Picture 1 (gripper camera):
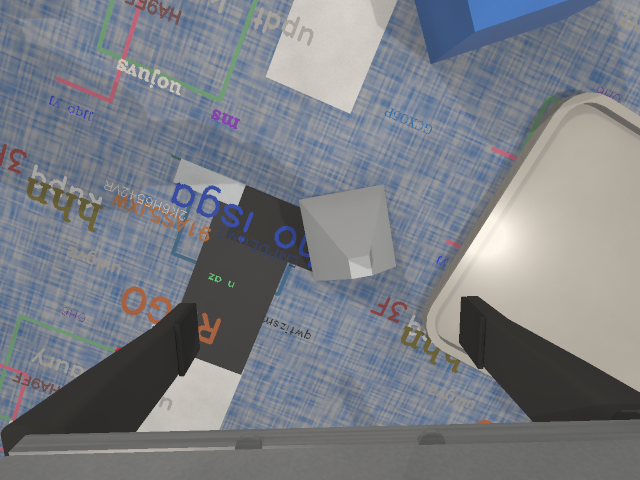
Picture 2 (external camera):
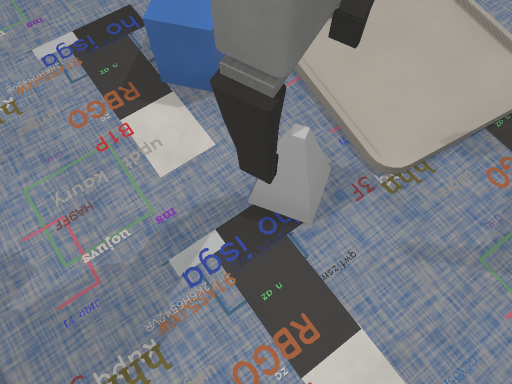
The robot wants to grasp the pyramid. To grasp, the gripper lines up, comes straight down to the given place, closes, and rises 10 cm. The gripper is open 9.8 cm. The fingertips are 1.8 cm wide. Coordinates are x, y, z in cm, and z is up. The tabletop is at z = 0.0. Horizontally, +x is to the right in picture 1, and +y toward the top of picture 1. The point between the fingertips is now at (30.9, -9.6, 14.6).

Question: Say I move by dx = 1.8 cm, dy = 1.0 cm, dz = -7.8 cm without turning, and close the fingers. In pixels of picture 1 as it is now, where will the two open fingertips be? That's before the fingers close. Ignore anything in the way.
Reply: (268, 251) and (447, 247)

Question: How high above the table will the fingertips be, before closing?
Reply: 6.7 cm

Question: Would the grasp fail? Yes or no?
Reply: No
